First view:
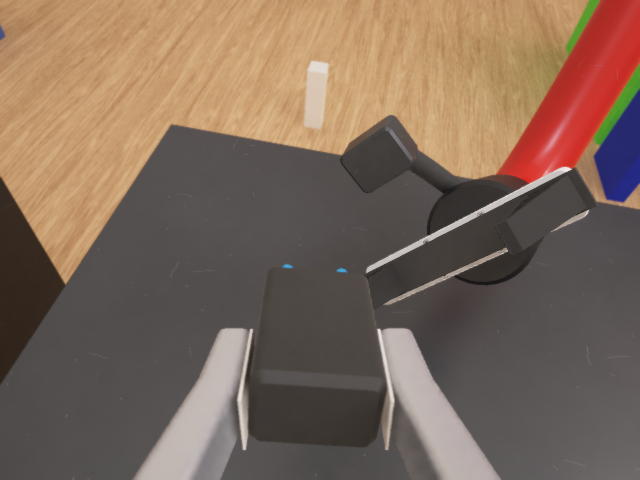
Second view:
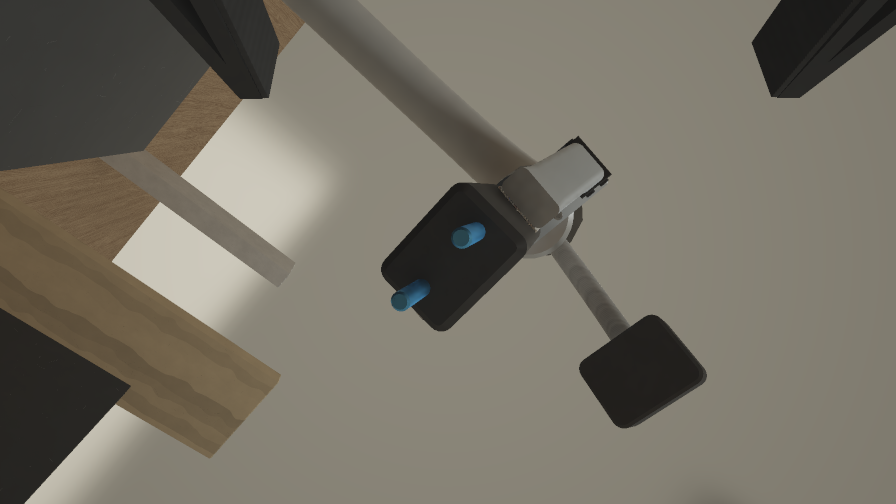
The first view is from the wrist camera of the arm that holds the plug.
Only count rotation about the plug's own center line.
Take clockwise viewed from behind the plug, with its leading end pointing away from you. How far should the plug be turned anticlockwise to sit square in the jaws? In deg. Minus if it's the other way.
5.2
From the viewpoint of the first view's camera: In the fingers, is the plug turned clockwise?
yes
